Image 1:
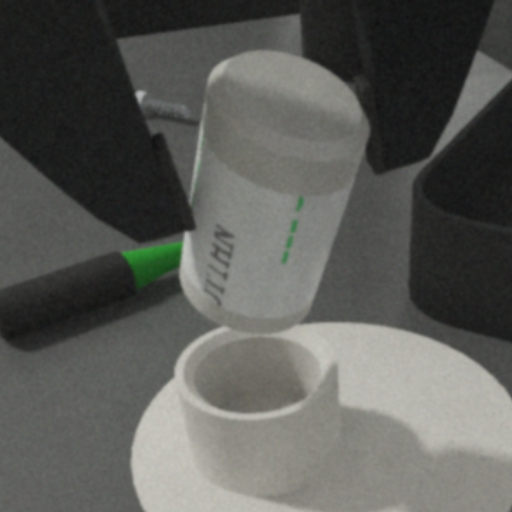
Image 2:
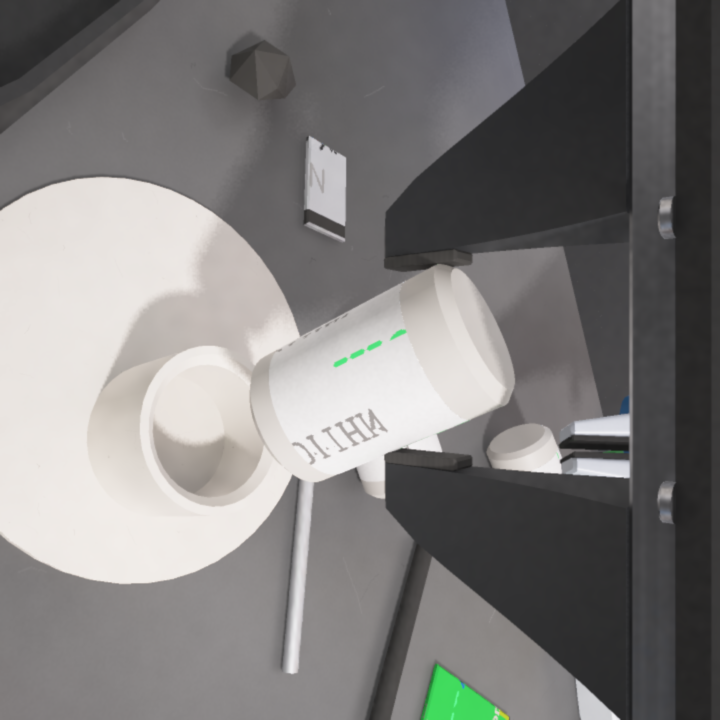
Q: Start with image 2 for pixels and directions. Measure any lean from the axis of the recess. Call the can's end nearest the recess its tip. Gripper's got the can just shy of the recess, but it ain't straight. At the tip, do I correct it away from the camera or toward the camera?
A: Away
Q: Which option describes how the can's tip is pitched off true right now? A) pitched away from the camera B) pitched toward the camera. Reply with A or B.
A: B
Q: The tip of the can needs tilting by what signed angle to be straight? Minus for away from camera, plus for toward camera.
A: -16°
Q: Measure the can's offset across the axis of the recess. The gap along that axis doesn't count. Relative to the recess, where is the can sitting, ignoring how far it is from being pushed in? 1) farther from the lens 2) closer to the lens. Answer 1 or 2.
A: 1
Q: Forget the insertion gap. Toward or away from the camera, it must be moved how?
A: Toward the camera
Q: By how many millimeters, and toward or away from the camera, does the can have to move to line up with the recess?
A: 2 mm toward the camera.
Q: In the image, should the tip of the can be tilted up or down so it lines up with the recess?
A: up
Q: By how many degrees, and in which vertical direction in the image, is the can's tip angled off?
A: 14° down
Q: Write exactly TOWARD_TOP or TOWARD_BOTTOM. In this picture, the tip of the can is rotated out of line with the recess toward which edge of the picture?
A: TOWARD_BOTTOM
